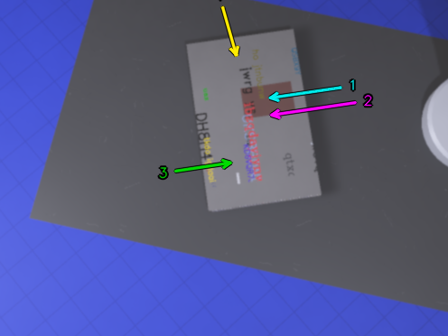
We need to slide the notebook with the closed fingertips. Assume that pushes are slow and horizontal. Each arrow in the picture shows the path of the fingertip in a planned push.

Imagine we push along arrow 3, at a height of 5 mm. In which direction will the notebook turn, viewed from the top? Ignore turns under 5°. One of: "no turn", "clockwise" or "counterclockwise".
counterclockwise
